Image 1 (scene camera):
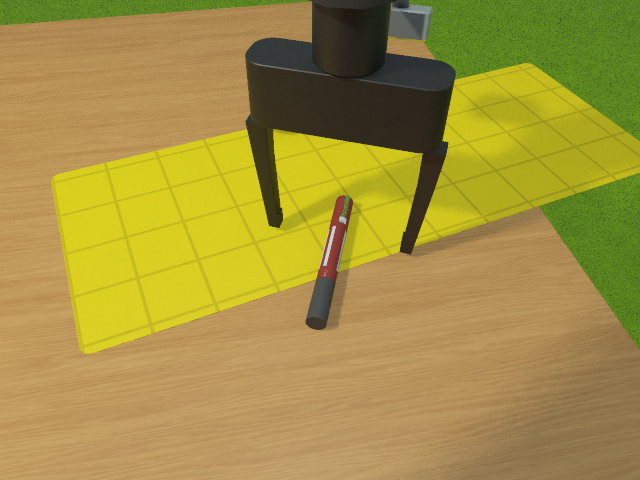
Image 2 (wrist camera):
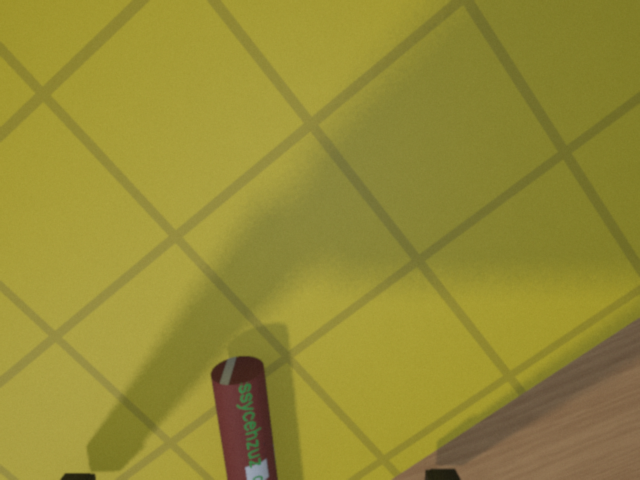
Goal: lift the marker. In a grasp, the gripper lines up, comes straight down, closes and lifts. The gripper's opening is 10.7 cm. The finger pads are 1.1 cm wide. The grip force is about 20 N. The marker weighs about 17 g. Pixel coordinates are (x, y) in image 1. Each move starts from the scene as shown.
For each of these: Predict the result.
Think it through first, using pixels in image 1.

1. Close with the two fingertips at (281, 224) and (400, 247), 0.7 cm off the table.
Way in: clear.
The fingers overlap it by 0.9 cm from their tips.
Width at the pads: 1.5 cm
Once gripped, the pads press on it head-on.
Weight: about 17 g
Center of mass: (331, 256), 2.7 cm horizontally from the middle of where it's gripped
The pads can hold that.
Answer: It's held firmly, and lifts cleanly.

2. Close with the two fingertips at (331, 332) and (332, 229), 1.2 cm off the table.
Way in: a finger hits the marker at (337, 226).
Answer: A finger hits the marker on the way in.

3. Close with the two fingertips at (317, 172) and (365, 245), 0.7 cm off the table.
Way in: clear.
The fingers overlap it by 0.9 cm from their tips.
They meet a corner or a slope.
That's too steep for friction to hold.
Answer: It slips out as the fingers close.

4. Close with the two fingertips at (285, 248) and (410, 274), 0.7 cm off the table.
Way in: clear.
The fingers overlap it by 0.9 cm from their tips.
Width at the pads: 1.5 cm
Once gripped, the pads press on it head-on.
Weight: about 17 g
Center of mass: (331, 256), 0.1 cm horizontally from the middle of where it's gripped
The pads can hold that.
Answer: It's held firmly, and lifts cleanly.

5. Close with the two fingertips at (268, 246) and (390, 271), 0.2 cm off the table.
Way in: clear.
The fingers overlap it by 1.4 cm from their tips.
Width at the pads: 1.6 cm
Once gripped, the pads press on it head-on.
Weight: about 17 g
Center of mass: (331, 256), 0.2 cm horizontally from the middle of where it's gripped
The pads can hold that.
Answer: It's held firmly, and lifts cleanly.

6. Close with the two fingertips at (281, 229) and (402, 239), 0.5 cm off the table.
Way in: clear.
The fingers overlap it by 1.1 cm from their tips.
Width at the pads: 1.6 cm
Once gripped, the pads press on it about 5° from head-on.
Weight: about 17 g
Center of mass: (331, 256), 3.1 cm horizontally from the middle of where it's gripped
The pads can hold that.
Answer: It's held firmly, and lifts cleanly.

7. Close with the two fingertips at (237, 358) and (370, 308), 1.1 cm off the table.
Way in: clear.
The fingers overlap it by 0.4 cm from their tips.
They only catch its edge, so the first finger pushes it aside.
Answer: A finger catches its edge, and pushes it aside.

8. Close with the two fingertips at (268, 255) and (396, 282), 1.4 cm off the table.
Way in: clear.
The fingers overlap it by 0.2 cm from their tips.
They meet a corner or a slope.
That's too steep for friction to hold.
Answer: It slips out of the fingers as they lift.
